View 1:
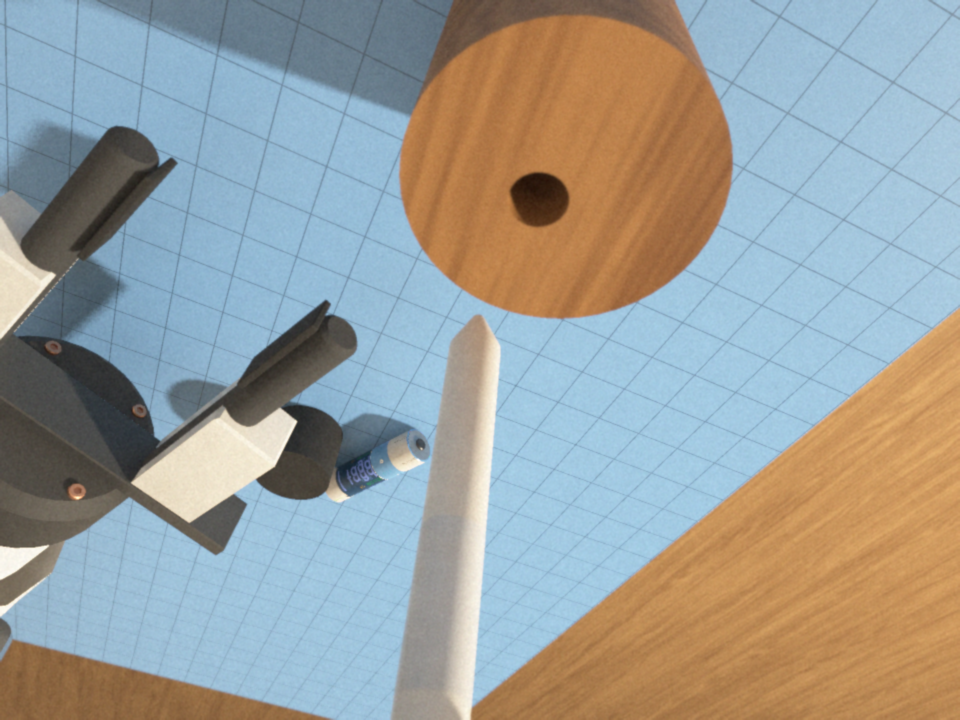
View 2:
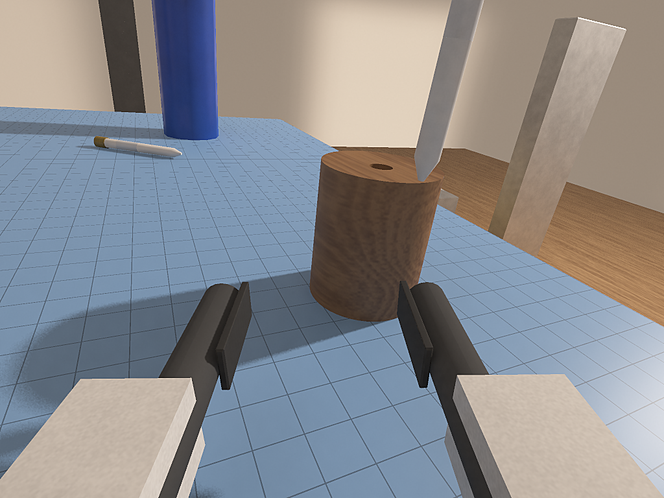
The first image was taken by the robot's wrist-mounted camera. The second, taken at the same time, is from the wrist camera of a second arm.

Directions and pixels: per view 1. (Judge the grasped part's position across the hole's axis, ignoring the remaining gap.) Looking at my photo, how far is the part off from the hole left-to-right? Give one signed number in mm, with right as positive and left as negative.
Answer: -9.8 mm
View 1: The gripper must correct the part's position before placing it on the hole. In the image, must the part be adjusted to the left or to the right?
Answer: To the right
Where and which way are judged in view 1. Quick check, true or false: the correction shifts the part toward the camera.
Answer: True
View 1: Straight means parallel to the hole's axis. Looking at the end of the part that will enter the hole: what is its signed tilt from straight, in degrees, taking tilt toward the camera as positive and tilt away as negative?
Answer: 2°
